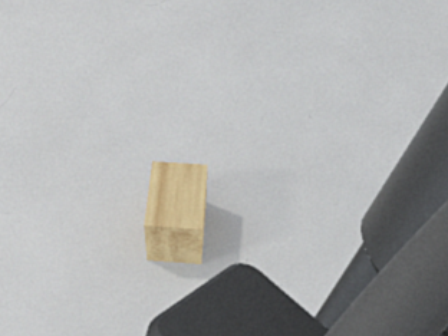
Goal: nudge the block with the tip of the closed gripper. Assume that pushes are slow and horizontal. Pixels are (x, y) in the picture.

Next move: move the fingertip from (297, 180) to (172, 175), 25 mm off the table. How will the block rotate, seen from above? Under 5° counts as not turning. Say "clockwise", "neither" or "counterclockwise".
counterclockwise

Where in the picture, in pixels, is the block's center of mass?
(176, 213)

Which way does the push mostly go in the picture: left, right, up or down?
left
